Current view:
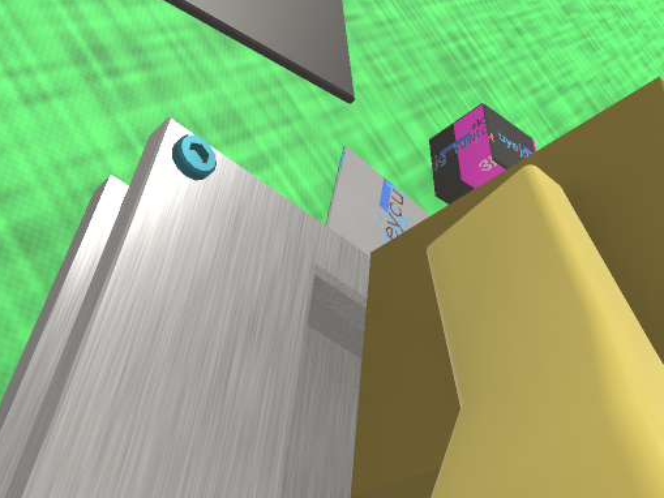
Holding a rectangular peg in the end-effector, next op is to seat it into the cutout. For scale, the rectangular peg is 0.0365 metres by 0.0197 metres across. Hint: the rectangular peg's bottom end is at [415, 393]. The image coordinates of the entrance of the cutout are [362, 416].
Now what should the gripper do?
It's lined up and straight, so slide it straight in.
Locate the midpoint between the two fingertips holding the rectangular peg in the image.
[565, 277]
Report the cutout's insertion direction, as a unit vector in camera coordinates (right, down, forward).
[-0.60, 0.48, 0.64]
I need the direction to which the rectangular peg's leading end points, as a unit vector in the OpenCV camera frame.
[-0.60, 0.48, 0.64]
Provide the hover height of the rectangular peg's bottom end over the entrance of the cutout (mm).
10.2
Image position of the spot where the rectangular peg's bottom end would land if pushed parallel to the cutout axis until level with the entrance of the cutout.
[361, 416]
